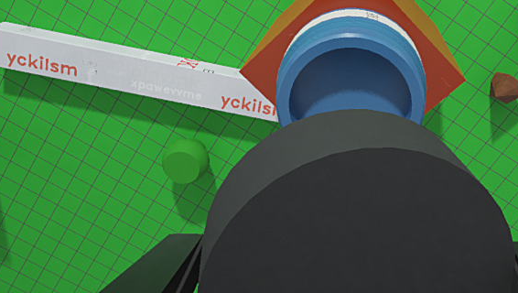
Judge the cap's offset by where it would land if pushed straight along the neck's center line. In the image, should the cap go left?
Yes

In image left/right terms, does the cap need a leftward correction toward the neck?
Yes

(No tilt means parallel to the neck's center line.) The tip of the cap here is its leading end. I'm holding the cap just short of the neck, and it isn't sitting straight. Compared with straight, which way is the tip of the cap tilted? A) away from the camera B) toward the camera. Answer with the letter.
A

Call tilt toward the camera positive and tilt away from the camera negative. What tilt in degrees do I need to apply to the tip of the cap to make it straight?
+3°

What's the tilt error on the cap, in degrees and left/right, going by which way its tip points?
13° left

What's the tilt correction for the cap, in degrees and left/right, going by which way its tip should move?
13° right

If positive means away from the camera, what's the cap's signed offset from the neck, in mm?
-2.0 mm

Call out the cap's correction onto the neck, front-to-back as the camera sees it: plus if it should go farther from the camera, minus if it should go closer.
+2.0 mm

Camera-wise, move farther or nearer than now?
Farther
